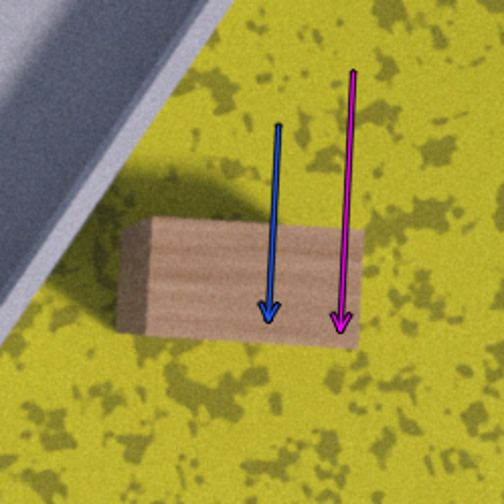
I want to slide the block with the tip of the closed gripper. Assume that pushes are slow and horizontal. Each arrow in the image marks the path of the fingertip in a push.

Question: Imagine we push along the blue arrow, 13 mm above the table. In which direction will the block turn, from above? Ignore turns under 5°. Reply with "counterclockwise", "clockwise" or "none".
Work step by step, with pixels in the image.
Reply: The push goes from [278, 125] to [268, 320].
In the image, it goes mostly down.
The center of mass is at [231, 284]. Projected to the push's height, it's at [226, 285].
The push's line passes right of the center of mass.
Pushing down, right of the center of mass, turns it clockwise.
Answer: clockwise
